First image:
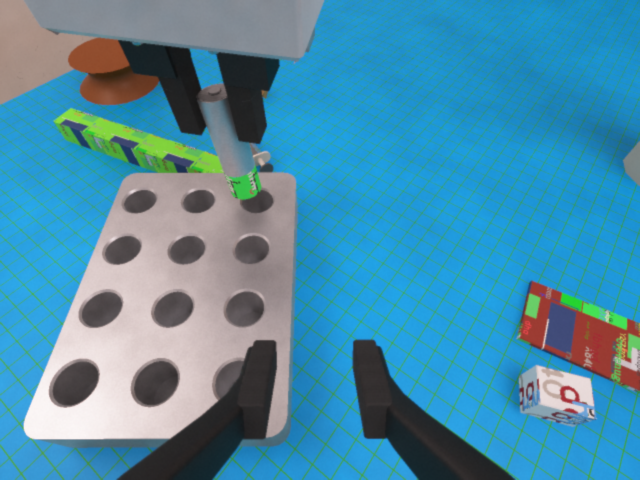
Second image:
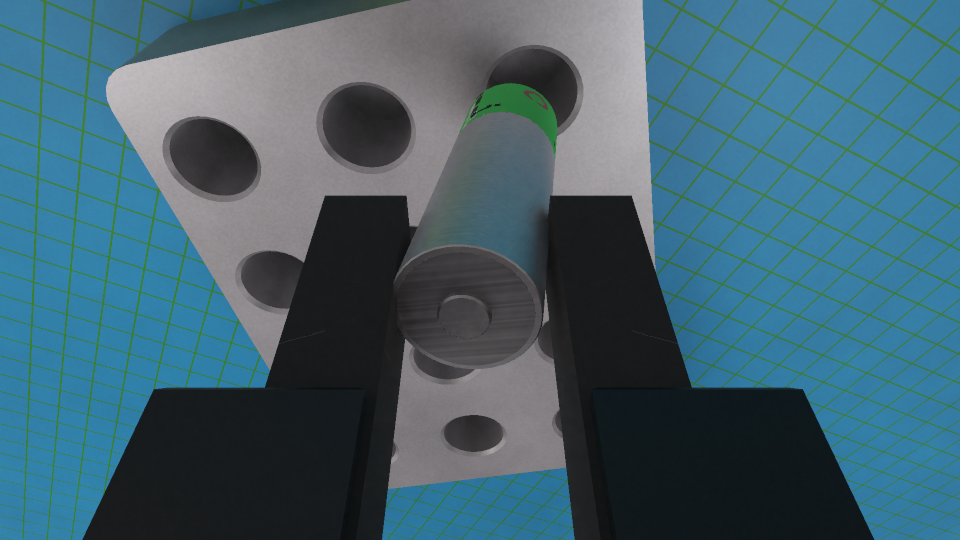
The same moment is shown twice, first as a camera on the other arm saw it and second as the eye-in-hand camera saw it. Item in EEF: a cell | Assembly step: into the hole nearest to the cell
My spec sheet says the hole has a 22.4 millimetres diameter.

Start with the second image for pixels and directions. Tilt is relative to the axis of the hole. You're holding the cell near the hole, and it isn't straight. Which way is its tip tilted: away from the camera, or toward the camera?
away
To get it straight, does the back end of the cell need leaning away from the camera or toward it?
Away from the camera
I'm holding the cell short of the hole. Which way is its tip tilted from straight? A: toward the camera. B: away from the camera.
B
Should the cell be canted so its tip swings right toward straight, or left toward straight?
Left
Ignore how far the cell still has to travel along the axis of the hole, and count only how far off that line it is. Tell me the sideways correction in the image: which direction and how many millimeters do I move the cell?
Right, 5.7 mm
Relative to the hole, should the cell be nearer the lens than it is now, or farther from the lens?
Nearer
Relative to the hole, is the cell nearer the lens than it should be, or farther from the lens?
Farther
